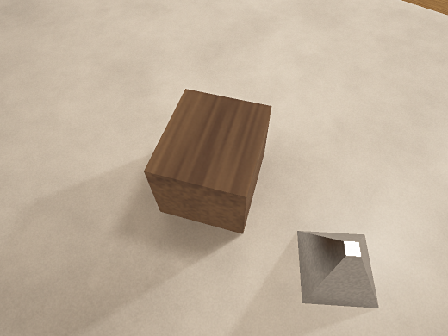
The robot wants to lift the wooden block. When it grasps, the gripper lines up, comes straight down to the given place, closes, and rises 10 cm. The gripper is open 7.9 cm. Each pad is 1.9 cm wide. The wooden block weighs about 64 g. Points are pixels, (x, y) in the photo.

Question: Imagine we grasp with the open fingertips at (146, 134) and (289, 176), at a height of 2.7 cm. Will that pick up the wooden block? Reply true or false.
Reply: true
